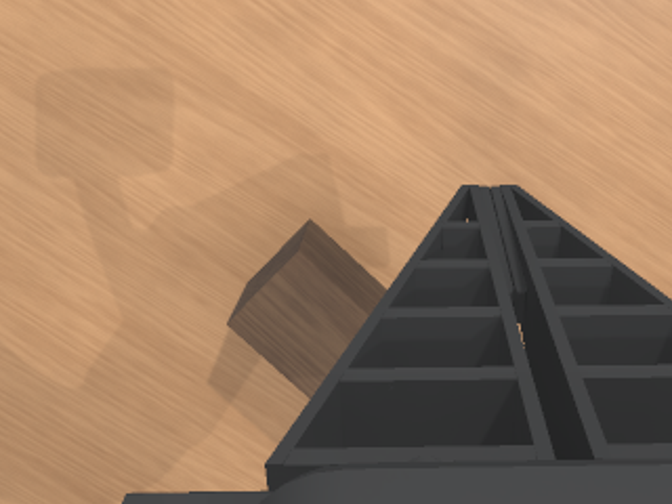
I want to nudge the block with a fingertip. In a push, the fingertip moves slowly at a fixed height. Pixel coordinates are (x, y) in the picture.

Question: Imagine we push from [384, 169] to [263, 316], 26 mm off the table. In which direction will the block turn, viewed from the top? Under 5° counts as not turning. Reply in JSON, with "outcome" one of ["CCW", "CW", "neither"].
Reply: {"outcome": "CCW"}
